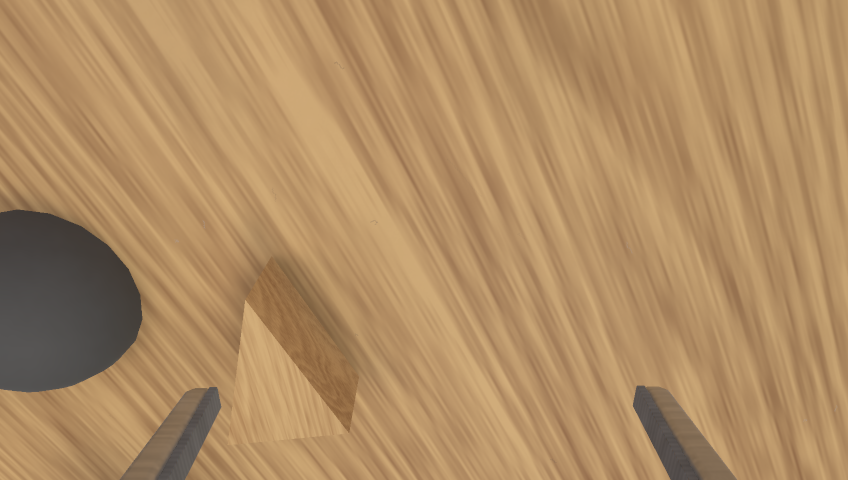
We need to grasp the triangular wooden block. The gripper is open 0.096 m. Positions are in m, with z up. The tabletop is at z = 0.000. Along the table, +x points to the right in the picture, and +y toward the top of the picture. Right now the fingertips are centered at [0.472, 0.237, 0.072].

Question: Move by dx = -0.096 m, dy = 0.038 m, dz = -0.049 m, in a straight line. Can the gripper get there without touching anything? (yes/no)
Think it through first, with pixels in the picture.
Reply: Path of the gripper's tip: [426, 395] to [93, 176]
Height above the table: 0.072 m to 0.023 m
Nothing is in the way.
Answer: yes

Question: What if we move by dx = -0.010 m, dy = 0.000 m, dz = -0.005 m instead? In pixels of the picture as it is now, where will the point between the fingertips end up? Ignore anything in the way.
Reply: [385, 381]

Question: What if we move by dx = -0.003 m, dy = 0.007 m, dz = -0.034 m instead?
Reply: [417, 295]

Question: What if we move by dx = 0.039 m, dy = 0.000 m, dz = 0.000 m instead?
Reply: [594, 395]

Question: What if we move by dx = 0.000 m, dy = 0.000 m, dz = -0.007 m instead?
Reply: [426, 377]

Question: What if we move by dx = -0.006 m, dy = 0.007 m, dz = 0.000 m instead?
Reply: [401, 371]
